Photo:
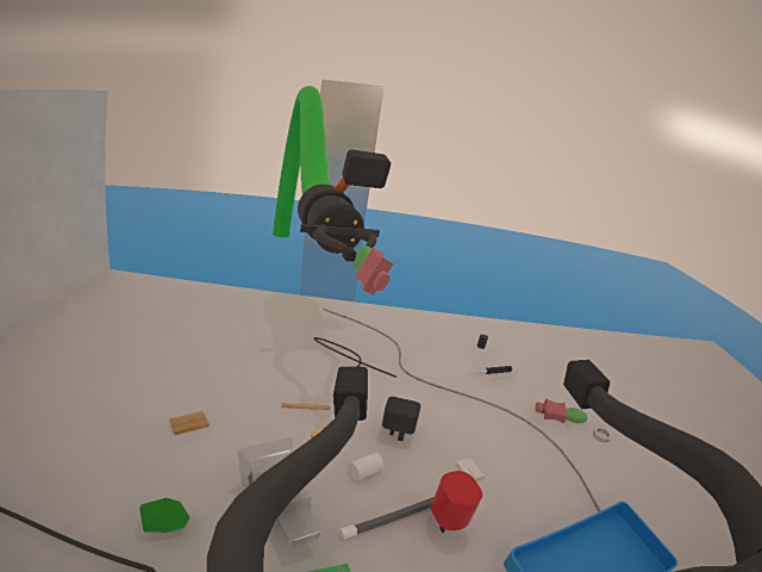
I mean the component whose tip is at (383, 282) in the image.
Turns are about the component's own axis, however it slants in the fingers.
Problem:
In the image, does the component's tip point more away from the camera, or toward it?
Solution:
Toward
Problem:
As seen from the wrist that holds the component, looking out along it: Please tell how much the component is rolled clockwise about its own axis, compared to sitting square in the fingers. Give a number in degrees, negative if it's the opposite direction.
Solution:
-23
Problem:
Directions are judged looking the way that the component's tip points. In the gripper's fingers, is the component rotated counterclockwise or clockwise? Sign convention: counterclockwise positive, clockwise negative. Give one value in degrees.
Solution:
+23
